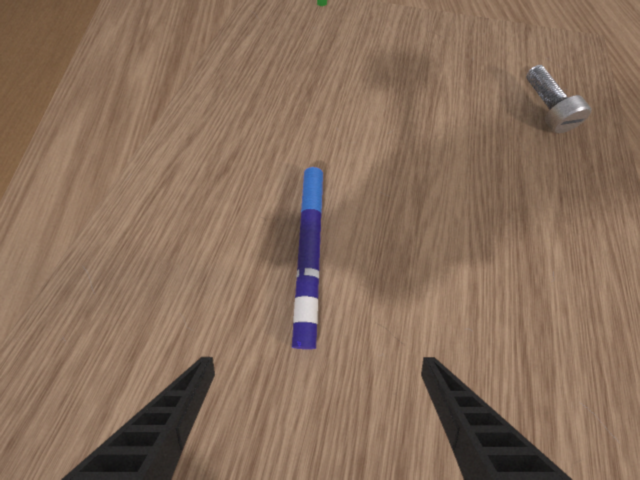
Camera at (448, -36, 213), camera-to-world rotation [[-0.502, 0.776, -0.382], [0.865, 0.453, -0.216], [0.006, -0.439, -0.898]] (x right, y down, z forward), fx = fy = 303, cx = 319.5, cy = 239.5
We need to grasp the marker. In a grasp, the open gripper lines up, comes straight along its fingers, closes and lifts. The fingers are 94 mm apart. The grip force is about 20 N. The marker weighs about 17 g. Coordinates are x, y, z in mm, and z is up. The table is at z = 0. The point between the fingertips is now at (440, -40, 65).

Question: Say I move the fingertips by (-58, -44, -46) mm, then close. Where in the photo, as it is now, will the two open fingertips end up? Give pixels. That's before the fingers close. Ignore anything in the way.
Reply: (237, 258) and (373, 258)

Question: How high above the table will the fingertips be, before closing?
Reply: 19 mm

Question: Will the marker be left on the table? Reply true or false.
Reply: true

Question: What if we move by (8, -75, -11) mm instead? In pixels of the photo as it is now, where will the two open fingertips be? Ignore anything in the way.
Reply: (98, 304) and (276, 304)

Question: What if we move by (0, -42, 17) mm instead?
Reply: (125, 310) and (342, 311)

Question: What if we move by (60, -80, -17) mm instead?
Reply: (17, 394) and (211, 394)

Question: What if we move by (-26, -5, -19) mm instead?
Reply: (248, 317) and (420, 317)

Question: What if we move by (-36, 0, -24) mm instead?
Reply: (268, 309) and (433, 309)
